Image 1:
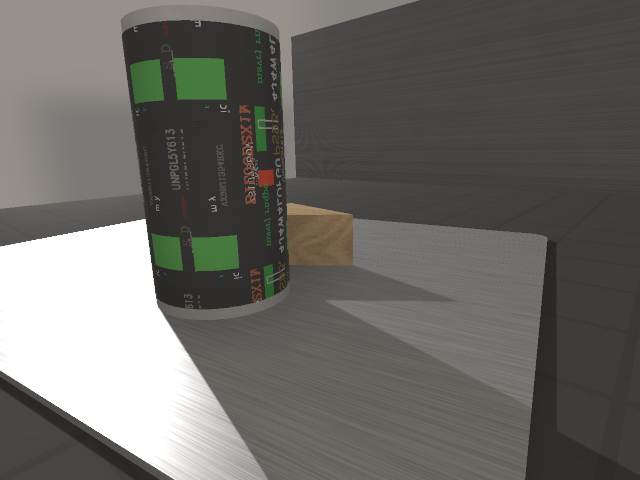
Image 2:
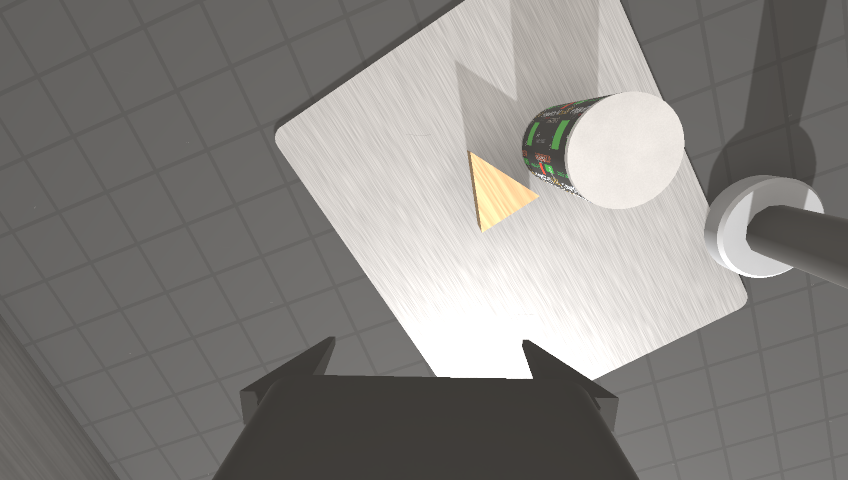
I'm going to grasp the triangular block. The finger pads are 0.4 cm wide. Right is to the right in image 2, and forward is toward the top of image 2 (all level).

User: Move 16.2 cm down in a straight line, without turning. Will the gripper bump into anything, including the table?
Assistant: No
